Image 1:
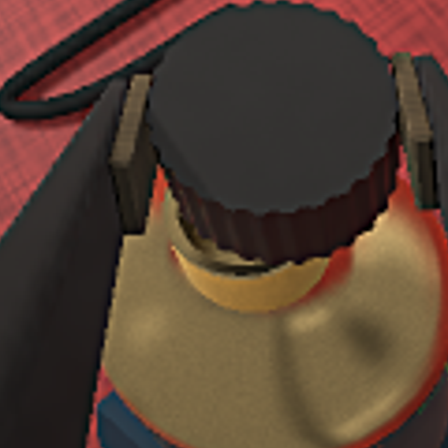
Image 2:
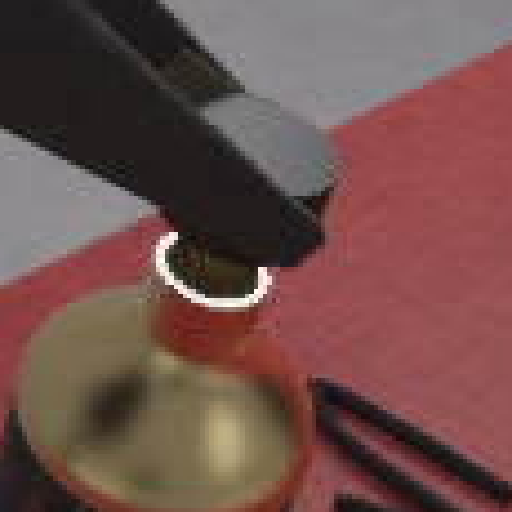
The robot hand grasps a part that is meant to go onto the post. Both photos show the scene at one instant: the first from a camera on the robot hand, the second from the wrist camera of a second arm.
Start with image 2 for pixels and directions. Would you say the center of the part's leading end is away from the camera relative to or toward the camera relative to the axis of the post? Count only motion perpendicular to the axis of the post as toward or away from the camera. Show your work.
Image 2: leading end at [234, 212], post at [212, 266]
Image 1: leading end at [283, 160], post at [243, 205]
Let g be the gap along the axis, d the offset away from image 2's camera, and s the offset to the right in image 2
s ≈ 0.7 mm
In image 2 it looks 10.0 mm out along the axis: 0.79 g + 0.62 d = 10.0
In image 1 it looks 6.2 mm across the axis (right is positive): -0.76 d + 0.65 s = 6.2
Solving: g = 18.6 mm, d = -7.6 mm
Answer: toward
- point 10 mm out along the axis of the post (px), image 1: [233, 173]
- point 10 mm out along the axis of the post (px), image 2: [226, 225]
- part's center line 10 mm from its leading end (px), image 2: [250, 166]
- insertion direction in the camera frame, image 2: [-0.22, 0.82, 0.53]
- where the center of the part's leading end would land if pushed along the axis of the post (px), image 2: [207, 292]
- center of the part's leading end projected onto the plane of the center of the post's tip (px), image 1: [296, 220]

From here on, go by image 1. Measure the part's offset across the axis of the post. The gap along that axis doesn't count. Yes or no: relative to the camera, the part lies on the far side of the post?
No
